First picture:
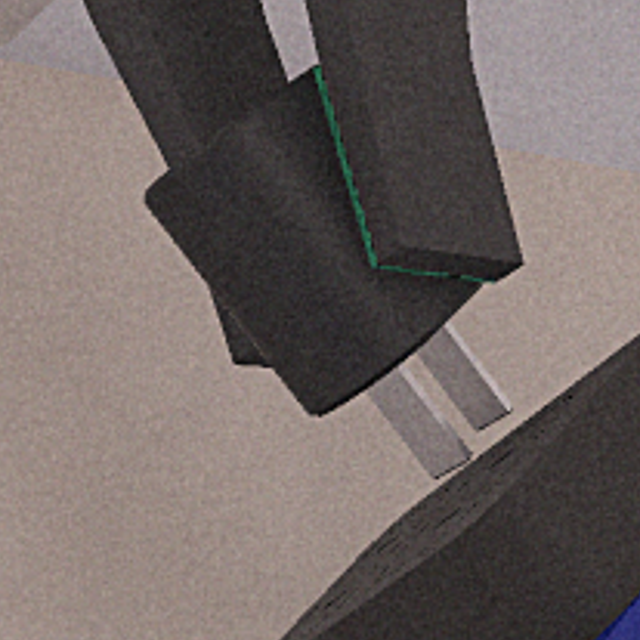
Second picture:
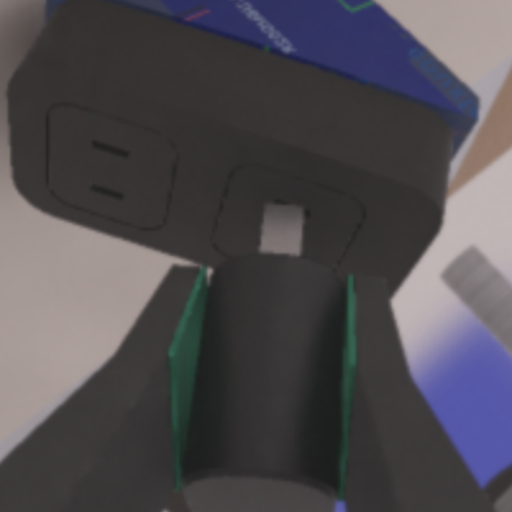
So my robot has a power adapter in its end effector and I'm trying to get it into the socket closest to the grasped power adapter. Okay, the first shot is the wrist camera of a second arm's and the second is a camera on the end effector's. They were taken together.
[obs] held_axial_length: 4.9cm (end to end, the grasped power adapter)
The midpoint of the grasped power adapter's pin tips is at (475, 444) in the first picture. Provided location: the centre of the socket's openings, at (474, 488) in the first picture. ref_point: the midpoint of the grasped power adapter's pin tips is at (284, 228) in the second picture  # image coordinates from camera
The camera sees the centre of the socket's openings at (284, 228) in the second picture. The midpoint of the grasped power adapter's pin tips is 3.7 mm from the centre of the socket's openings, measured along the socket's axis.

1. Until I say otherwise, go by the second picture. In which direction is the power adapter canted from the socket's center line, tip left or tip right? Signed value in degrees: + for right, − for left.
-8

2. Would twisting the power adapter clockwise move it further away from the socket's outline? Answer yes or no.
No

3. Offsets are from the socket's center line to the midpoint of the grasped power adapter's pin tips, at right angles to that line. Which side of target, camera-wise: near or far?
Near.

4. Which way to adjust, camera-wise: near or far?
Far.

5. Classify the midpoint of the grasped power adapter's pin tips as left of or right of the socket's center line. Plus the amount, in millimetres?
0 mm
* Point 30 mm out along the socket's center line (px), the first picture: (308, 313)
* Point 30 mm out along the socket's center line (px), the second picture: (243, 376)
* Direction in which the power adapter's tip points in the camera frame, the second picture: [0.04, -0.82, 0.57]
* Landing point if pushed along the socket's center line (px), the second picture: (289, 212)
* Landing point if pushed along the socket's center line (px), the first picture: (495, 465)
